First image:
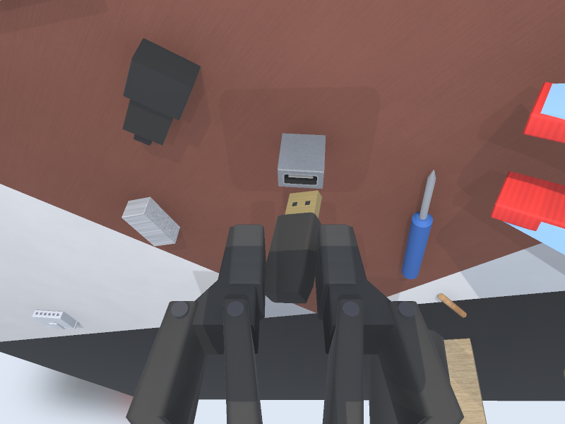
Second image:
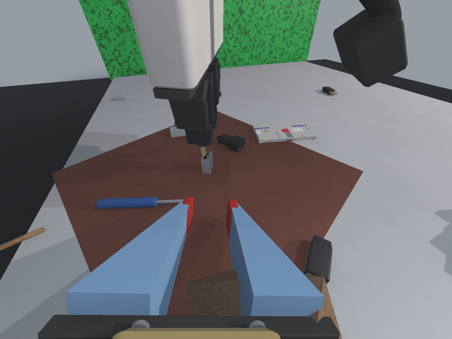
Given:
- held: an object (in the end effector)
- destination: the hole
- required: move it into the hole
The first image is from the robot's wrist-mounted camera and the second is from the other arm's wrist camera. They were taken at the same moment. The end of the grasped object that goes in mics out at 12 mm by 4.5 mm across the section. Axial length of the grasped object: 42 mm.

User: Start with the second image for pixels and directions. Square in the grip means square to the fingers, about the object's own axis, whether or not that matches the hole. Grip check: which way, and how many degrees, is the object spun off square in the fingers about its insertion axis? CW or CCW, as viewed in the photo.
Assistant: CCW 25°
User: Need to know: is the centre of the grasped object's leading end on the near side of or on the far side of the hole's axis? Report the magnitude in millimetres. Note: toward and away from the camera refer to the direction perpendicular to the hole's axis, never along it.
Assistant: 1.6 mm to the near side
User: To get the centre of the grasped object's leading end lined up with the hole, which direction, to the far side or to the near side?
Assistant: far side
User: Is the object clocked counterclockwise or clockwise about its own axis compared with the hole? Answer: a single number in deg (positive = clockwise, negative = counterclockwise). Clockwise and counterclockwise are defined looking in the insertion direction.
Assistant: -23
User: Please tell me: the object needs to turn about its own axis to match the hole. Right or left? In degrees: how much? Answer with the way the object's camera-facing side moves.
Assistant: 23° left
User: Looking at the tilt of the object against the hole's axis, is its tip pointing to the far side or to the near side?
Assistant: near side
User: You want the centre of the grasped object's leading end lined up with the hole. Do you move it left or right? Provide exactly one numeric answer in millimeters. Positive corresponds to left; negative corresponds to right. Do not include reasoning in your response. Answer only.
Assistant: -3.3
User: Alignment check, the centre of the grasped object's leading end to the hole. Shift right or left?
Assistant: right
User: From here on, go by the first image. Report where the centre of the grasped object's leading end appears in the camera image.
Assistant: [305, 194]
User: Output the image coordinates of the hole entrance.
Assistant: [300, 179]
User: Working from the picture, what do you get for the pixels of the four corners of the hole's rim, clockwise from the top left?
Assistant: [284, 174], [317, 176], [316, 185], [284, 183]
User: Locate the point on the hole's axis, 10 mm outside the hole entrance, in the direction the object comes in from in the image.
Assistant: [298, 199]
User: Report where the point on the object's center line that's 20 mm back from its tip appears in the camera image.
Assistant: [296, 239]
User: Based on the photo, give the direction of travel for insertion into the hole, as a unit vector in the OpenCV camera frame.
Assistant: [0.09, -0.80, 0.59]
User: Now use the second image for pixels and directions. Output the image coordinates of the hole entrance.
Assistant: [206, 155]
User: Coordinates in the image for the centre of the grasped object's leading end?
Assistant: [203, 153]
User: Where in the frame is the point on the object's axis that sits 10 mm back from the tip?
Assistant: [202, 145]
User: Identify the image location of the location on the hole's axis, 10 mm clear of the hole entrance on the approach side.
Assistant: [205, 148]
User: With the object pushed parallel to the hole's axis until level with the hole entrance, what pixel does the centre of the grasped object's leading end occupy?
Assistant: [203, 157]
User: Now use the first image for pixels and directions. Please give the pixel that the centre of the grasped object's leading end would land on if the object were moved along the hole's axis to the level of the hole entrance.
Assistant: [306, 184]
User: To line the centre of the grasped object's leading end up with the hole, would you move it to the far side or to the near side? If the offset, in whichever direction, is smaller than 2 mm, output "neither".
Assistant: near side
